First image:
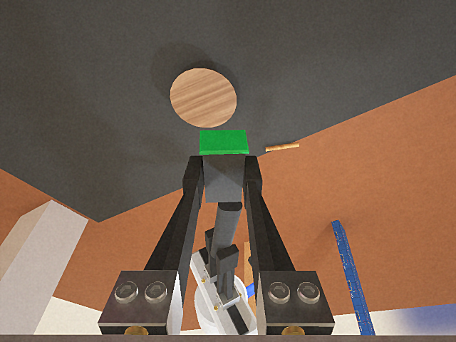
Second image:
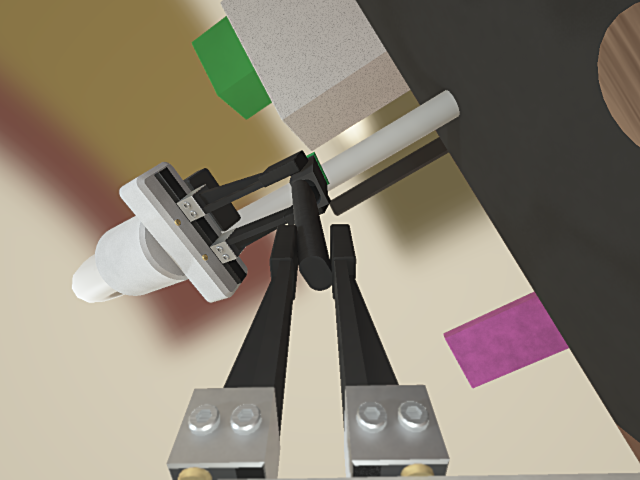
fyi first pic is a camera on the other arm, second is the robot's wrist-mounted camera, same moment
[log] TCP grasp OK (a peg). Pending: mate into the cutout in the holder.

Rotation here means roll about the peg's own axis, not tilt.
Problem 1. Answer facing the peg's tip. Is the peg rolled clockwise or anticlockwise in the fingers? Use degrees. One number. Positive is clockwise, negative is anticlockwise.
26
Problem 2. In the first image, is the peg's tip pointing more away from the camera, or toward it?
Toward
